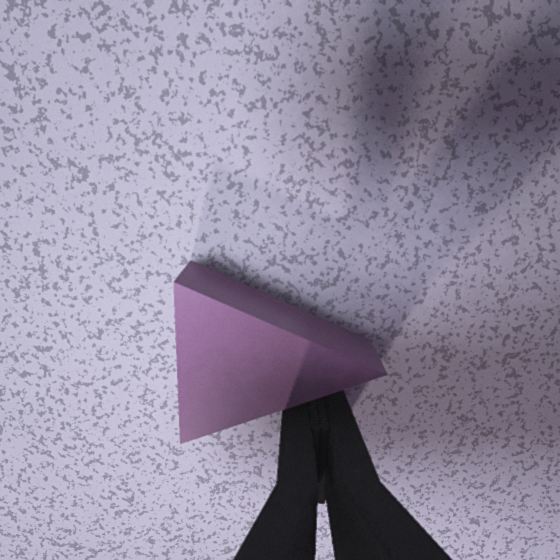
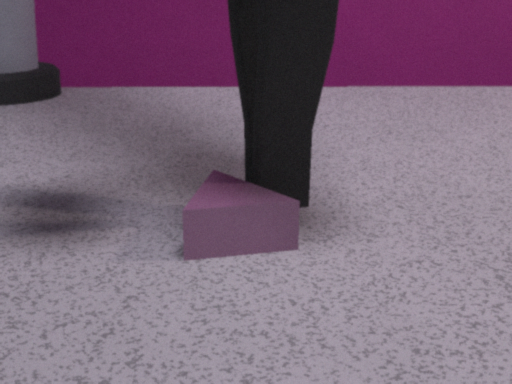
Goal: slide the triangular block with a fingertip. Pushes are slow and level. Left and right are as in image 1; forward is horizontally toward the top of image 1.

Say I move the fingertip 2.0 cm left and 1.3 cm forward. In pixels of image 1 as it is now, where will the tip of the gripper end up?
(233, 379)

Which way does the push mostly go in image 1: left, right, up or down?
left

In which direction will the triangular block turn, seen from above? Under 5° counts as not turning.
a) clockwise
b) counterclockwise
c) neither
a

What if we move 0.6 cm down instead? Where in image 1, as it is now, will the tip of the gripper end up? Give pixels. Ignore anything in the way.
(310, 408)
